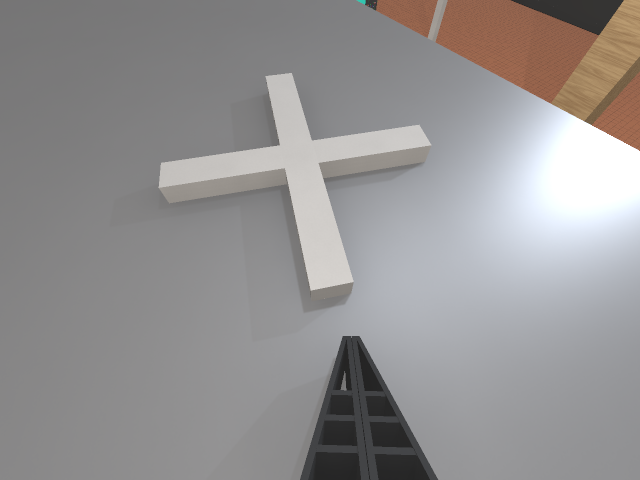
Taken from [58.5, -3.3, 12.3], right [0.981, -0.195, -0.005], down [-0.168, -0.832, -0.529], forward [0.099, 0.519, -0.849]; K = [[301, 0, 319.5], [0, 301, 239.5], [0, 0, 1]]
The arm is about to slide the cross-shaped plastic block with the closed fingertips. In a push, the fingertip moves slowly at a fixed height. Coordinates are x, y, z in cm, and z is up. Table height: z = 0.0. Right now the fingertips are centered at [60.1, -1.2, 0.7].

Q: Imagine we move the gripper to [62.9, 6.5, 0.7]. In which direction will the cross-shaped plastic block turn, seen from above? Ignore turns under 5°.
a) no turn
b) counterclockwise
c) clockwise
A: b
